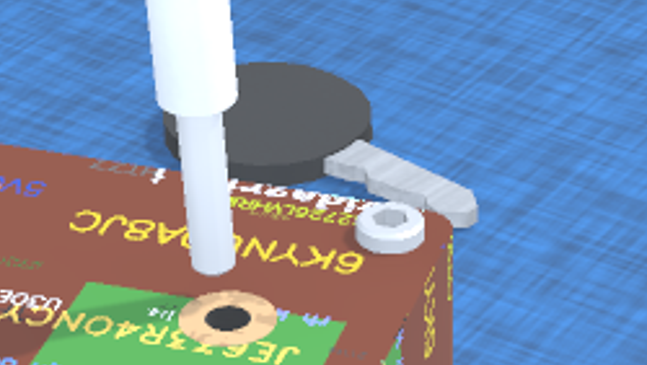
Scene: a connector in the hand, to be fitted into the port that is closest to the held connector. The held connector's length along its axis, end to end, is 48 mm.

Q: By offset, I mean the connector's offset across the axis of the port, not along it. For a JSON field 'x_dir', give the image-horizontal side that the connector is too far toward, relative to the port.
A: left
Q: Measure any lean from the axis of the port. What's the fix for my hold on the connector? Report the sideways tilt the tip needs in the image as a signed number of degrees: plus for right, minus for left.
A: -2°
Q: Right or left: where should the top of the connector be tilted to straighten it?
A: right
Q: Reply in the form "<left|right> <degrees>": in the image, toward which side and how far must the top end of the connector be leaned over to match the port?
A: right 2
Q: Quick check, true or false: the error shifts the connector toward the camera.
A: False
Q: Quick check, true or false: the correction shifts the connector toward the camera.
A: True
